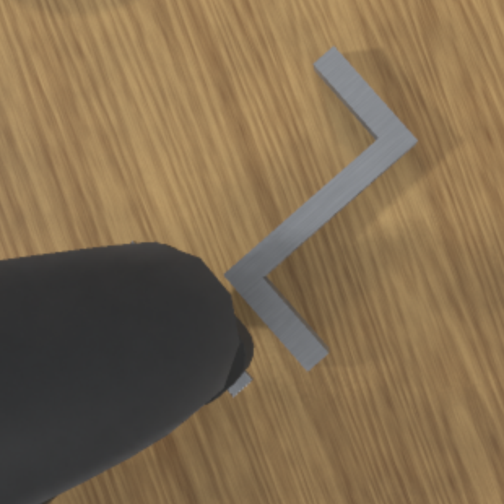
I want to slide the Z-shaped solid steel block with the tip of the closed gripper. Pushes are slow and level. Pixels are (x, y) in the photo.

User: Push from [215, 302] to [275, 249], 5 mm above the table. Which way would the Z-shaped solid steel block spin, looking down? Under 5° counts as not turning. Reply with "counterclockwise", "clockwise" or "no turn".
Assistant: no turn
